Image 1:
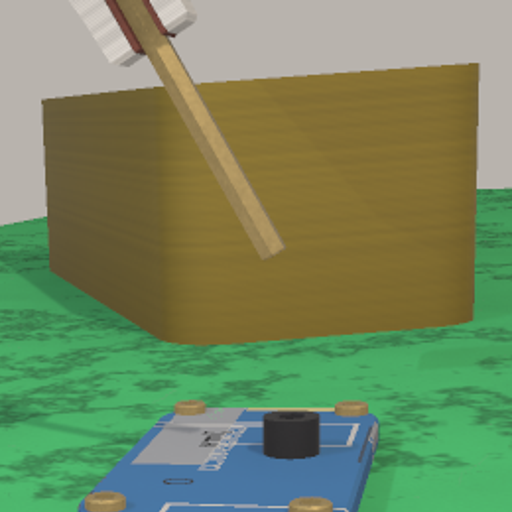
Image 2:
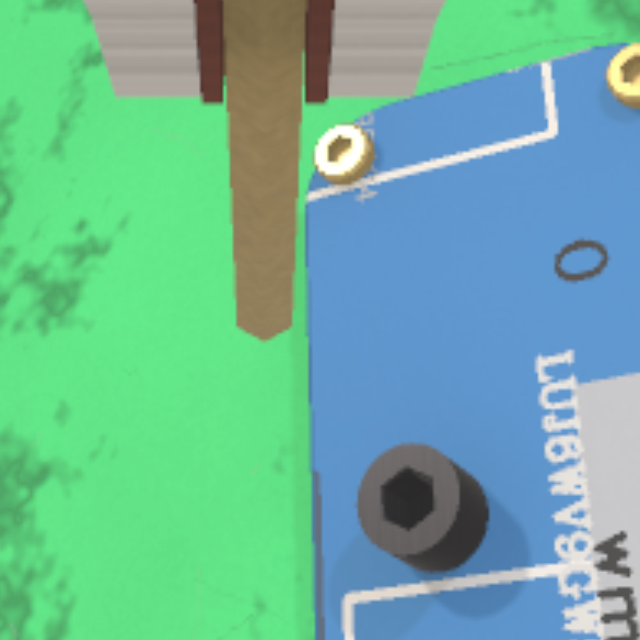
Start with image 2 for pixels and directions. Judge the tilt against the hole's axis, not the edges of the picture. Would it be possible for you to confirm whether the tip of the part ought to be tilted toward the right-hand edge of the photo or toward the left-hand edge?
It ought to be tilted toward the right-hand edge.

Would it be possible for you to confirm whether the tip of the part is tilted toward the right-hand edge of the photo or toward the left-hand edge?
It is tilted toward the left-hand edge.

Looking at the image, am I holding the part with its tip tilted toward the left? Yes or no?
Yes

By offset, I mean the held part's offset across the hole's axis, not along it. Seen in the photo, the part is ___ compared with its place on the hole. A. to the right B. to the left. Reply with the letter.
A

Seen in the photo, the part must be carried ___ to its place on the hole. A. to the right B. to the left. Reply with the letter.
B

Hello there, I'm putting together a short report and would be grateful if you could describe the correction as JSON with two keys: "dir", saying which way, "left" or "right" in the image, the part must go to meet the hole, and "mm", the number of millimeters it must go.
{"dir": "left", "mm": 1.6}

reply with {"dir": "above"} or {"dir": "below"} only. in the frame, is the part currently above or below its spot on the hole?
{"dir": "above"}

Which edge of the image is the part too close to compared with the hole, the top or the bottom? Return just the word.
top
